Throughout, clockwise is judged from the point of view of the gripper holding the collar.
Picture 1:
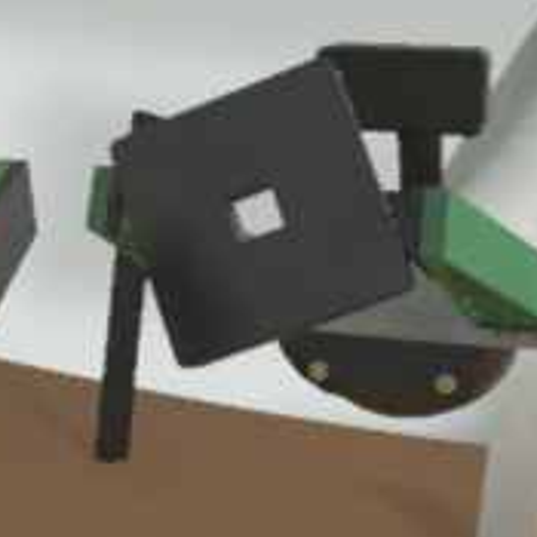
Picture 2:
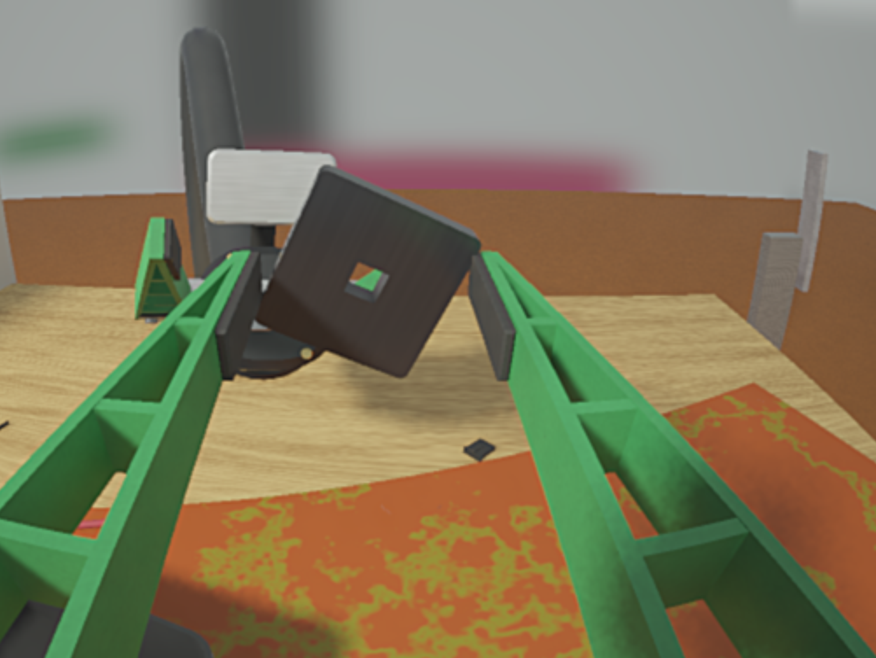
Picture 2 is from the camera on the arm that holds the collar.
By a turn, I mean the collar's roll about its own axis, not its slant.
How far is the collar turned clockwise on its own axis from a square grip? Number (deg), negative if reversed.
26
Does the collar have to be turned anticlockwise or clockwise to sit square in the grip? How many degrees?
Anticlockwise, 26 degrees
